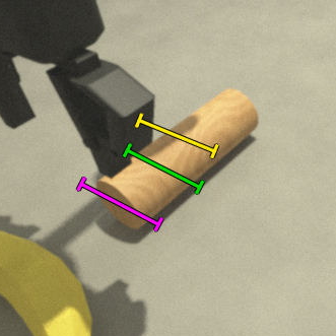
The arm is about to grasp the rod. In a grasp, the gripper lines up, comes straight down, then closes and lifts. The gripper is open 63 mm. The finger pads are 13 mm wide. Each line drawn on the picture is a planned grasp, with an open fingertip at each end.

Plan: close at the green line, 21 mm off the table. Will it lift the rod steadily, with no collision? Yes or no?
Yes
